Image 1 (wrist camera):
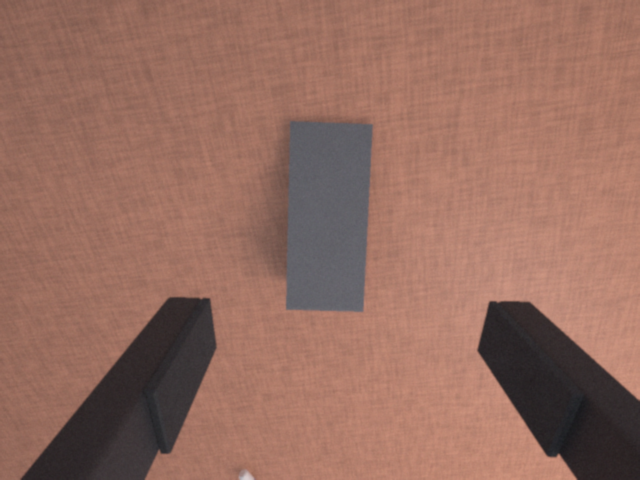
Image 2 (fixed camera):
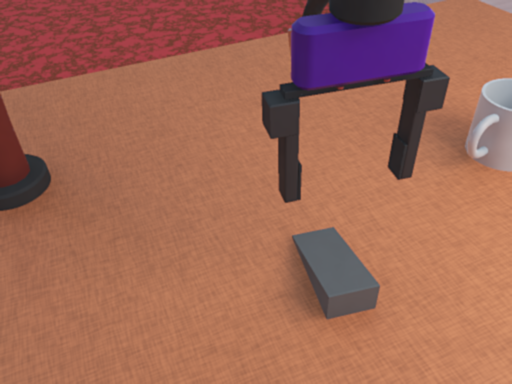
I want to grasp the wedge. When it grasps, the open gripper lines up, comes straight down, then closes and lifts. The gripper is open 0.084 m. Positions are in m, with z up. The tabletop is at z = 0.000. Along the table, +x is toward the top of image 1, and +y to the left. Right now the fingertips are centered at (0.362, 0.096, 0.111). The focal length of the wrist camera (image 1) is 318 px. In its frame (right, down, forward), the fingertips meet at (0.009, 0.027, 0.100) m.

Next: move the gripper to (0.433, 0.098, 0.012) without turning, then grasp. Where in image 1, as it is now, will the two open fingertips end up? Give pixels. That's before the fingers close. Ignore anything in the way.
(252, 92) and (413, 95)

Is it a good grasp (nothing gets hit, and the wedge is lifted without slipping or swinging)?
No
